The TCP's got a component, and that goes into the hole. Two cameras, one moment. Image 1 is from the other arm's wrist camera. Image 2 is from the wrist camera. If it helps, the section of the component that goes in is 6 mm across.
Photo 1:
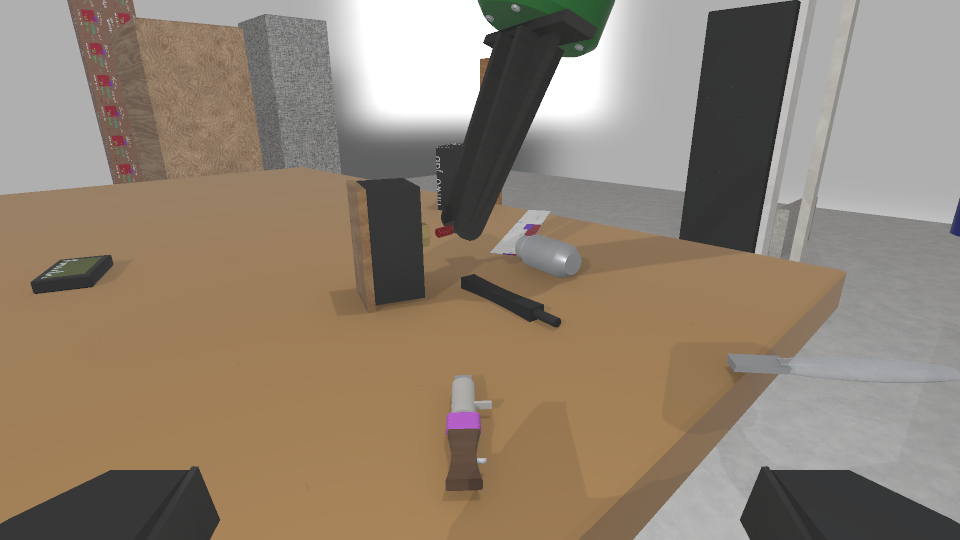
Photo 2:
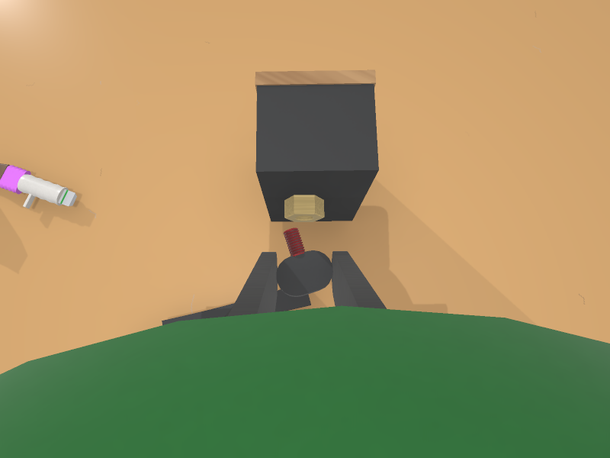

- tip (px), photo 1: (437, 233)
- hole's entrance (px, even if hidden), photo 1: (427, 234)
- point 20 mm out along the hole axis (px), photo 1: (458, 230)
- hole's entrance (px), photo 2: (304, 218)
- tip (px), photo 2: (290, 230)
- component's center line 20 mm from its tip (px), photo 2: (307, 281)
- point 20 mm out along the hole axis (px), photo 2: (305, 270)
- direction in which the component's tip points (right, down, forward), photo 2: [-0.31, -0.92, 0.26]
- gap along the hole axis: 5.1 mm
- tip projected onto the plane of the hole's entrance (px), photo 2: (290, 217)
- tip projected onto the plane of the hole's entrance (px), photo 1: (429, 234)
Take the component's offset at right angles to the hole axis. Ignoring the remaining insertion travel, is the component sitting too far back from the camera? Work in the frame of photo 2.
No.
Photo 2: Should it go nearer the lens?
No
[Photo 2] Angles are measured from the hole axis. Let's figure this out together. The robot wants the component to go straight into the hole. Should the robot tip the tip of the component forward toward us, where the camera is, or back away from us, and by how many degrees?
Forward toward us, 4 degrees.
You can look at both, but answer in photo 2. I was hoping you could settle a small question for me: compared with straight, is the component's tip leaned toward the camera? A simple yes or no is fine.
No
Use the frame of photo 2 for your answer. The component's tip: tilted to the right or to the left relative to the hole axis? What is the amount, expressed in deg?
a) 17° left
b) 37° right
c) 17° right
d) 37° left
a
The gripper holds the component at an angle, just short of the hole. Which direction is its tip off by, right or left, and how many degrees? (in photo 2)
Left, 17 degrees
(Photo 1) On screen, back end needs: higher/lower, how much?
Lower, 8°
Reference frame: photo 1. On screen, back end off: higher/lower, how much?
Higher, 8°
